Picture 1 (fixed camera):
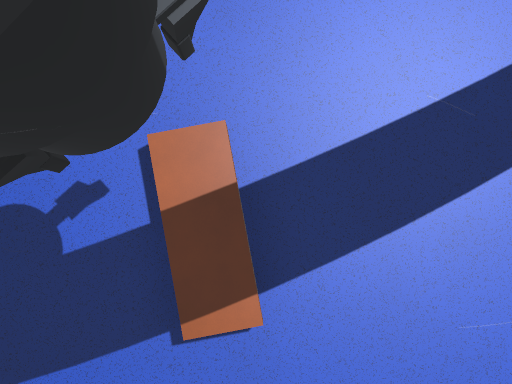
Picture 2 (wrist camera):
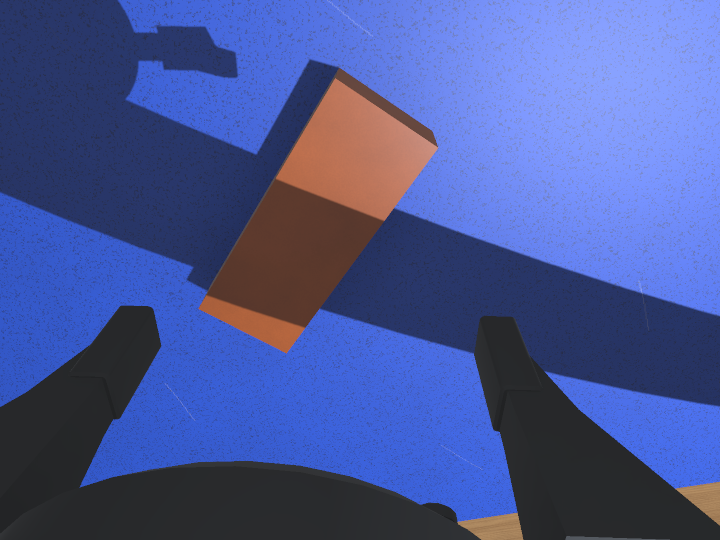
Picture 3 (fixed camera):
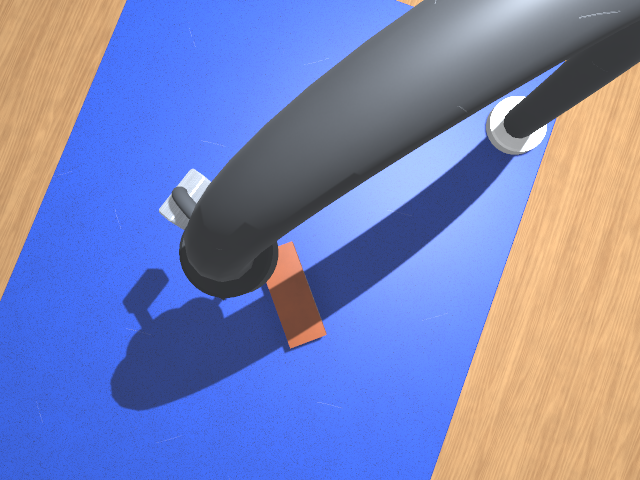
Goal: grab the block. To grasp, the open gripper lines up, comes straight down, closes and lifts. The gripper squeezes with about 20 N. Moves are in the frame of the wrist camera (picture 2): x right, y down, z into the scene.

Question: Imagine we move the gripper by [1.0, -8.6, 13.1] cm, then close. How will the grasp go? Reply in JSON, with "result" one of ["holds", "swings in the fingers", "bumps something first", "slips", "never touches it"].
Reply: {"result": "never touches it"}

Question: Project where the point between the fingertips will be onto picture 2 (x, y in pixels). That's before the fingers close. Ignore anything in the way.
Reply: [362, 108]
